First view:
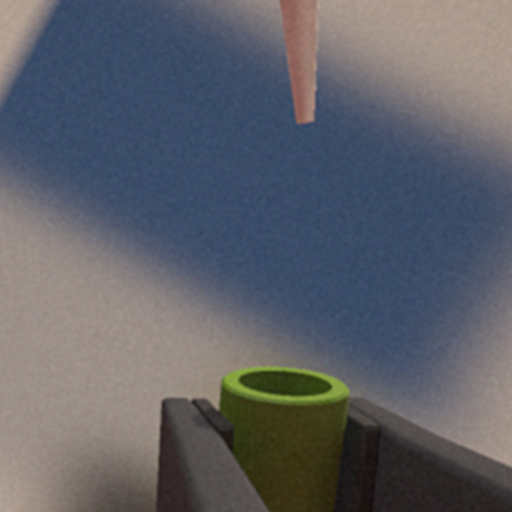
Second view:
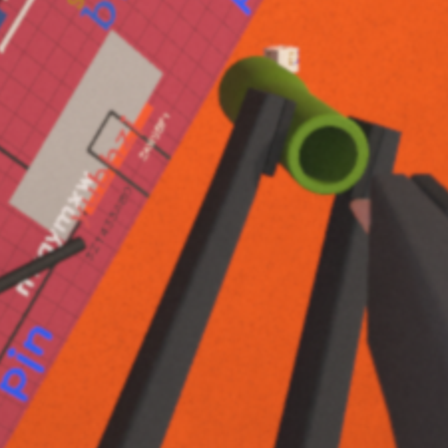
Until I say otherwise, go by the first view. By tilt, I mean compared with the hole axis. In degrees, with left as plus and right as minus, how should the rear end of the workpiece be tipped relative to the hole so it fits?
-9°

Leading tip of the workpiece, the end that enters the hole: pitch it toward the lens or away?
Away

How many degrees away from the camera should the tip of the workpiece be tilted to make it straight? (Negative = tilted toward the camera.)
4°

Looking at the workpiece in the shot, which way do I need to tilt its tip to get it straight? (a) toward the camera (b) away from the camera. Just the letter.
b

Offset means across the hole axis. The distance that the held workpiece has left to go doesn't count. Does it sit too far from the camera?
No.

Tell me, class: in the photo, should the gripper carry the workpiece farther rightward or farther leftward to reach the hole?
It should carry it farther rightward.

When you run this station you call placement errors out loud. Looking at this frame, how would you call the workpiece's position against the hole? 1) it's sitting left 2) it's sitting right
1
